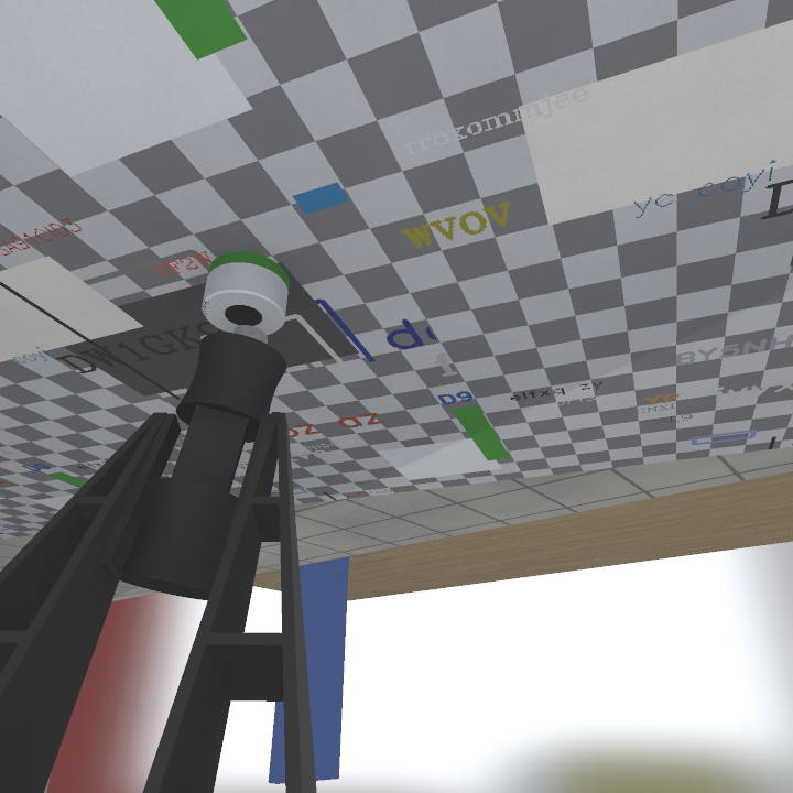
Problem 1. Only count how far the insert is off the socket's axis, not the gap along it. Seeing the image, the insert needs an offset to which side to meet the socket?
The left
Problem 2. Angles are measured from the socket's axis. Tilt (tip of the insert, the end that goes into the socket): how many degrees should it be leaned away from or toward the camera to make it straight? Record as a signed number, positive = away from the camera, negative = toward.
3°
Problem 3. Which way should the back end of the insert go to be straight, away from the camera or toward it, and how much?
Toward the camera, 3 degrees.
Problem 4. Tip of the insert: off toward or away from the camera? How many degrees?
Toward, 3°
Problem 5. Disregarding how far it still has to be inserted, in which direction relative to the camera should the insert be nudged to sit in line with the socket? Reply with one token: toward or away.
toward
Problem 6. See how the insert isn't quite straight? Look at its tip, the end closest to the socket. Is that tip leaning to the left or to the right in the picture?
Right
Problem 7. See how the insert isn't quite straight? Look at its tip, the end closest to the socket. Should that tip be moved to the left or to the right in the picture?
Left
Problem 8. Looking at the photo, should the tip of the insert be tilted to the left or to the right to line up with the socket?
To the left.
